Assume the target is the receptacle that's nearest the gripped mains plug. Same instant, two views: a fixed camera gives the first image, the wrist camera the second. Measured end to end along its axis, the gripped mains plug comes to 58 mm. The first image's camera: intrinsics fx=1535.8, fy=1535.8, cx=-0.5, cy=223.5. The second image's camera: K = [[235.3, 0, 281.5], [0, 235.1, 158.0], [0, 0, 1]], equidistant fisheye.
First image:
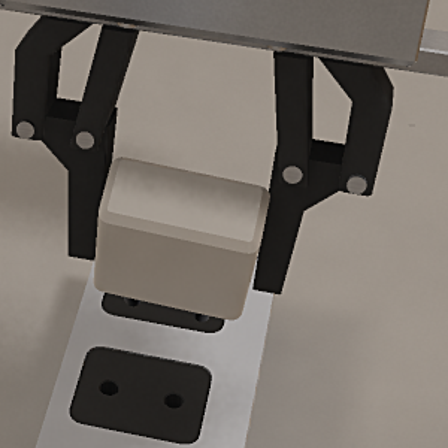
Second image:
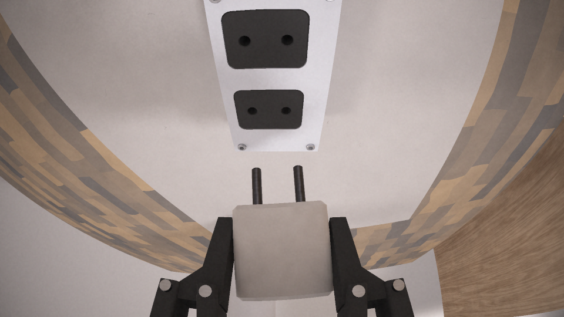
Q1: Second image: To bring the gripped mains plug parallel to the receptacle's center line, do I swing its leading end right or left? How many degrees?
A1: right, 4 deg
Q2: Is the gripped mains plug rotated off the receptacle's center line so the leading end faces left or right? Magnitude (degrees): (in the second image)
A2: left, 4 deg
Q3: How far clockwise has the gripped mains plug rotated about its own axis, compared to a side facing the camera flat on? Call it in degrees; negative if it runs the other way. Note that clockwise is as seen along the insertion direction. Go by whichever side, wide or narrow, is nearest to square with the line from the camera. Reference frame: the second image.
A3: 0
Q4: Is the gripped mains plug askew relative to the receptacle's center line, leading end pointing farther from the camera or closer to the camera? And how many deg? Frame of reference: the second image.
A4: closer, 16 deg
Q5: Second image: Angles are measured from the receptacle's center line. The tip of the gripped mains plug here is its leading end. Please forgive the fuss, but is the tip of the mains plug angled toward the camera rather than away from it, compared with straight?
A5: Yes
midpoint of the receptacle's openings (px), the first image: [141, 393]
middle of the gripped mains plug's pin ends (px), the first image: [166, 307]
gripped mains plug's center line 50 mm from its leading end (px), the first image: [182, 215]
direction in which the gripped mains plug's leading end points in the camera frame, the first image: [0.02, 0.49, 0.87]
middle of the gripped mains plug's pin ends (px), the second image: [277, 167]
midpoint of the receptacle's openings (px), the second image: [269, 111]
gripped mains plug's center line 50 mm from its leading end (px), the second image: [284, 279]
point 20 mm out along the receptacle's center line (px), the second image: [267, 137]
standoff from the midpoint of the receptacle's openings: 3.8 cm
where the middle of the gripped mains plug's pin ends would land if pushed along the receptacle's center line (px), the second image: [277, 111]
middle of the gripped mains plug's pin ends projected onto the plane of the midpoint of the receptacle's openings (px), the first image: [158, 397]
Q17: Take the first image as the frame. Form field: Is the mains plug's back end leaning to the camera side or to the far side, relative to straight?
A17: The back end leans 16° to the camera side.
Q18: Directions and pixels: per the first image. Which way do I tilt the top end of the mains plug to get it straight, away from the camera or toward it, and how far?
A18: Away from the camera, 16 degrees
